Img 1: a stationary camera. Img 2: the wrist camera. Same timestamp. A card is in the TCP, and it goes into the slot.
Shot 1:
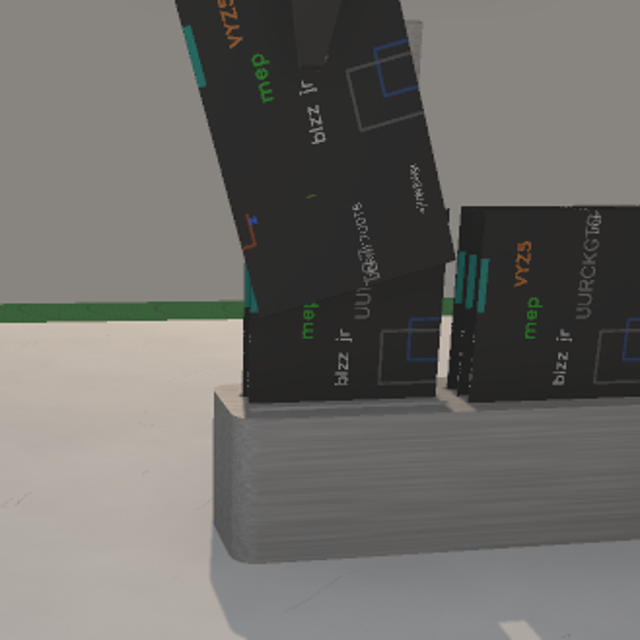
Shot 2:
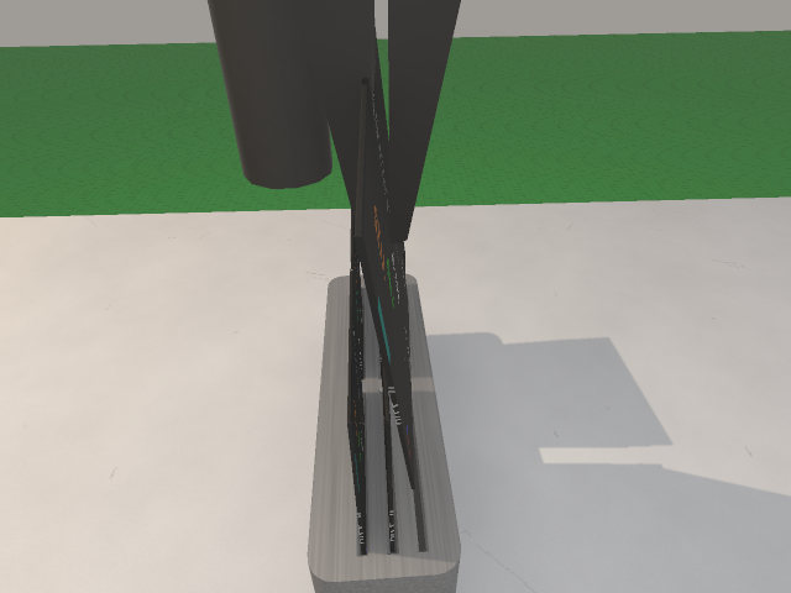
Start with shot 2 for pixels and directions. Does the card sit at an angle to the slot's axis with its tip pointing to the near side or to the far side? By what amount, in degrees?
16° to the far side
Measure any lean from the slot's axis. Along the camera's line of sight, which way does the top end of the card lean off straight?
Toward the camera
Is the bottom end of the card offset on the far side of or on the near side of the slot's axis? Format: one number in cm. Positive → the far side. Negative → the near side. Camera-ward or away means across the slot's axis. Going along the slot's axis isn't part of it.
+0.06
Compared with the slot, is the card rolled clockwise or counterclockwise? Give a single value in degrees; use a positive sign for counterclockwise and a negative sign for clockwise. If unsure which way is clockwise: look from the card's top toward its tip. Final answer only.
-4
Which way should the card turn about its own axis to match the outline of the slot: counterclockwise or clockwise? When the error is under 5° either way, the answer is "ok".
ok
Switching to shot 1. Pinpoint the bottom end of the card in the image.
(358, 289)
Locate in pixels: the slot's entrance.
(351, 406)
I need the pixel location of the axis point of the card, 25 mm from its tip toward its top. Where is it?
(335, 194)
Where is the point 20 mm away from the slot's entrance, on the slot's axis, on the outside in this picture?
(355, 333)
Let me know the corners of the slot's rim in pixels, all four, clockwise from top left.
(253, 408), (444, 401), (446, 403), (254, 410)
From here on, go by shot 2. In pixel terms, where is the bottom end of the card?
(409, 384)
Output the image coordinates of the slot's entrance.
(413, 457)
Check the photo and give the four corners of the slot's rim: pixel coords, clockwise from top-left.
(403, 389), (408, 389), (426, 547), (418, 547)
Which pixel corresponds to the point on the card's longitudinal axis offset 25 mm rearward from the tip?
(402, 333)
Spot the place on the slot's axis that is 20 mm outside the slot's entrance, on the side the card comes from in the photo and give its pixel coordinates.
(413, 414)
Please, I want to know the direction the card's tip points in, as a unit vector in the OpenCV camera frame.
[0.09, 0.61, 0.79]
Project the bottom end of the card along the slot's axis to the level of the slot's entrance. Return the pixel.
(409, 455)
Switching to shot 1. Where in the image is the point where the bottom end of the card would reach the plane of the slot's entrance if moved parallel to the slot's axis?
(352, 404)
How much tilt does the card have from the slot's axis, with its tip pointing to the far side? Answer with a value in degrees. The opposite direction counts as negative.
0
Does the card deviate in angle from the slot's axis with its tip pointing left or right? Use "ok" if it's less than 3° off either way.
right
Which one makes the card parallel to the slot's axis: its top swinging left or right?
right
